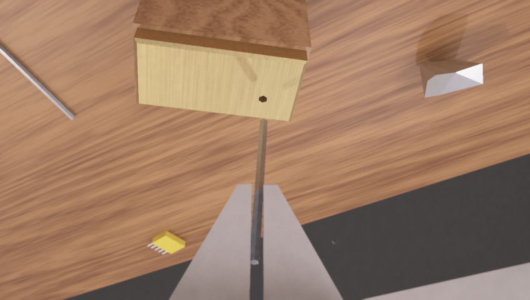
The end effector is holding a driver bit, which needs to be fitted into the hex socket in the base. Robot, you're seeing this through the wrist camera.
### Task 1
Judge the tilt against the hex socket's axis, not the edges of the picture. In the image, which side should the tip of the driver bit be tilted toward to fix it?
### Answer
Left
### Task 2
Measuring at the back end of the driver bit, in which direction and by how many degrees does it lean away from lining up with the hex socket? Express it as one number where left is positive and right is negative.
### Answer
+2.7°
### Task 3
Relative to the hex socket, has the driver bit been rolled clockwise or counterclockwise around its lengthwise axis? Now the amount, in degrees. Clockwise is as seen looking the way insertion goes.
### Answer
Unclear from this view: somewhere between 4.0° clockwise and 32.0° counterclockwise. A closer look or another angle would help.
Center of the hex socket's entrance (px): (262, 99)
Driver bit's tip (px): (263, 121)
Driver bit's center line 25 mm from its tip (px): (260, 175)
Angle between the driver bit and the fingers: 2.7°
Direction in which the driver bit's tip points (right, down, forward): [0.05, -0.72, 0.69]
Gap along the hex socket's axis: 12.6 mm
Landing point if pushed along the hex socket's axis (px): (263, 98)
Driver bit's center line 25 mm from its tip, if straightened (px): (263, 175)
